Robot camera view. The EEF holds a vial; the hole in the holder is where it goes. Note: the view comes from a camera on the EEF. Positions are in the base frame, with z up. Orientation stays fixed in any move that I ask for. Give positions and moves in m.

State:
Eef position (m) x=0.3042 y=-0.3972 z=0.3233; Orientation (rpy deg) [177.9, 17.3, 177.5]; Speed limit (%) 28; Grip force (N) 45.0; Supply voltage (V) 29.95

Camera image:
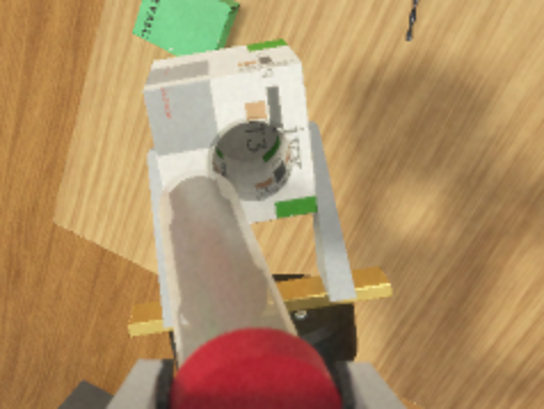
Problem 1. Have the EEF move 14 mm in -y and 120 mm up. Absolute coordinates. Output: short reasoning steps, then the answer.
Now at x=0.3042 y=-0.3972 z=0.3233
Move by x=0.0000 y=-0.0140 z=0.1200
x: 0.3042 + 0.0000 = 0.3042
y: -0.3972 - 0.0140 = -0.4112
z: 0.3233 + 0.1200 = 0.4433
Final answer: x=0.3042 y=-0.4112 z=0.4433
